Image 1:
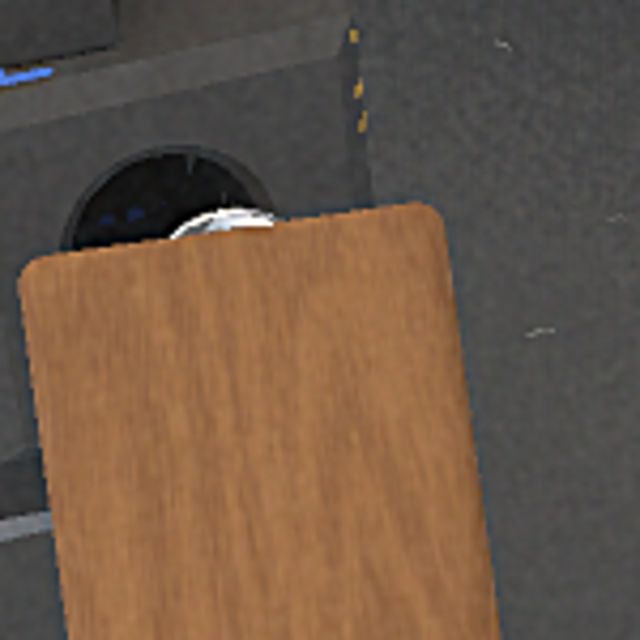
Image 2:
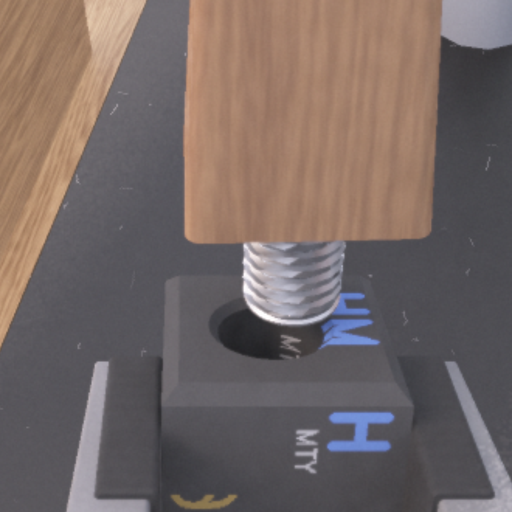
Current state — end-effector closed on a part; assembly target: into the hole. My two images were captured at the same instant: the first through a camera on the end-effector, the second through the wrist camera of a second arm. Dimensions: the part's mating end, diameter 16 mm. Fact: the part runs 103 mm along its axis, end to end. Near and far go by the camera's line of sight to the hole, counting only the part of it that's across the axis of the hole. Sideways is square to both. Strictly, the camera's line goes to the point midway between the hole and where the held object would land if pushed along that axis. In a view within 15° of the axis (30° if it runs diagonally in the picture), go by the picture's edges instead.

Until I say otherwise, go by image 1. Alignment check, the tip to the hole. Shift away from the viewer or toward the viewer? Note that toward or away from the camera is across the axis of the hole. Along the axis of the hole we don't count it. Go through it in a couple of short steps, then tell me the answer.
Image 1: tip at [234, 284], hole at [169, 249]
Image 2: tip at [291, 296], hole at [271, 325]
Let g be the gap along the axis, d the offset away from image 1's camera, and s the offset to the right in image 1
s ≈ 3.5 mm
In image 1 it looks 5.5 mm out along the axis: 0.48 g + 0.88 d - 0.01 s = 5.5
In image 2 it looks 4.8 mm out along the axis: 0.86 g + 0.21 d + 0.47 s = 4.8
Solving: g = 2.5 mm, d = 4.9 mm
Answer: Toward
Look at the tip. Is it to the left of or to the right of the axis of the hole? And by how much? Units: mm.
3.5 mm right
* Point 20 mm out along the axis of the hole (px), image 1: [224, 352]
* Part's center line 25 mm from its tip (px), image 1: [253, 423]
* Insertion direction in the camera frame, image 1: [-0.18, -0.50, 0.85]
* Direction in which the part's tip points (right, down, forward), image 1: [0.00, -0.51, 0.86]
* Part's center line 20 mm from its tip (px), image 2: [296, 194]
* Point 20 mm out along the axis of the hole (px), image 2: [276, 211]
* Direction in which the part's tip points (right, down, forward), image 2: [0.03, 0.80, 0.59]
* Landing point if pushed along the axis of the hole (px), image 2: [290, 310]
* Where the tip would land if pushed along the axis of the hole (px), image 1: [227, 272]
